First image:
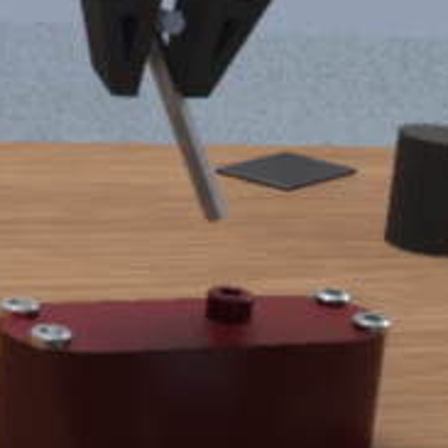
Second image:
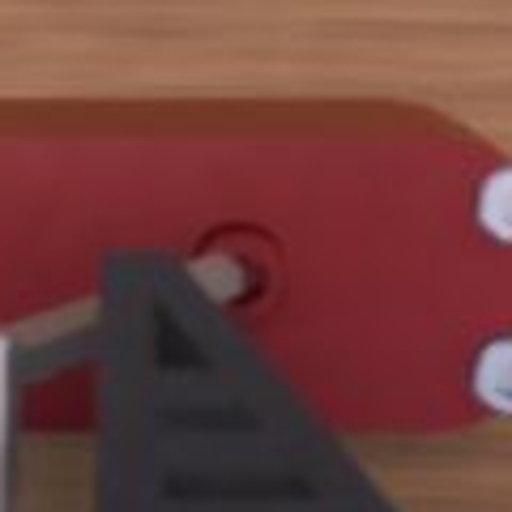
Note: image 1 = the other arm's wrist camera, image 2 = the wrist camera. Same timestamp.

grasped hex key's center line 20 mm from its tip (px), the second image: (108, 320)
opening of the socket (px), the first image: (230, 292)
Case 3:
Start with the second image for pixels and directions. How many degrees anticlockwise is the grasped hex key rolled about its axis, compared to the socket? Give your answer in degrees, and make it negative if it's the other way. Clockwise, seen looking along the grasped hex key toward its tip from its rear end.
0
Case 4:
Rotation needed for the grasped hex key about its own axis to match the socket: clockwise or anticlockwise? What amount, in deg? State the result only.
0 deg
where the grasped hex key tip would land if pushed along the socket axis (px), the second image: (211, 241)
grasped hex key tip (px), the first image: (216, 217)
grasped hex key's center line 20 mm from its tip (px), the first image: (176, 107)
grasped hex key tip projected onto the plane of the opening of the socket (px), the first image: (209, 286)
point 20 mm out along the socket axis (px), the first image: (242, 176)
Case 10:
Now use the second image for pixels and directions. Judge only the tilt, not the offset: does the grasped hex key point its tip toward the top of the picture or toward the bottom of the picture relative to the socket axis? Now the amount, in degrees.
5 deg down
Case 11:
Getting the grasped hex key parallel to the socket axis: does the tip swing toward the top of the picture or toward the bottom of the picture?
up
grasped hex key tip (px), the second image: (220, 277)
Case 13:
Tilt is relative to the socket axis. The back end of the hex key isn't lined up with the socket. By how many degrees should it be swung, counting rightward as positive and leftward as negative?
+25°
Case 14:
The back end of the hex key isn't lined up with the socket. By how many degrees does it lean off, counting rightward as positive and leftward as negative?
-25°
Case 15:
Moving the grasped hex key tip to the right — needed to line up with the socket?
yes
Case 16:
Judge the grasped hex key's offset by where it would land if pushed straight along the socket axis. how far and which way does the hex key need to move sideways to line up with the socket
2.5 mm right
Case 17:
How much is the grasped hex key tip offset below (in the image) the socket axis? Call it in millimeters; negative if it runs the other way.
-3.3
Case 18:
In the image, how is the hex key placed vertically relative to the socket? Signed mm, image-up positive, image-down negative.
+3.3 mm
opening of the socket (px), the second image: (241, 280)
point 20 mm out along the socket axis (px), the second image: (262, 351)
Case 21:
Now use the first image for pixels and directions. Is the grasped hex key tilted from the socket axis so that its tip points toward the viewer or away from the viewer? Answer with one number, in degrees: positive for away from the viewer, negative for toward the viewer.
+7
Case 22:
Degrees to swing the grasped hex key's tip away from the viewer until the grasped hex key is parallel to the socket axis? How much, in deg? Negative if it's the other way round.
-7
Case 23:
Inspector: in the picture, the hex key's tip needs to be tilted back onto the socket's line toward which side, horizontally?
Left
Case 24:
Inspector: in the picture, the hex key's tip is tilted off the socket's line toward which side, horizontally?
Right
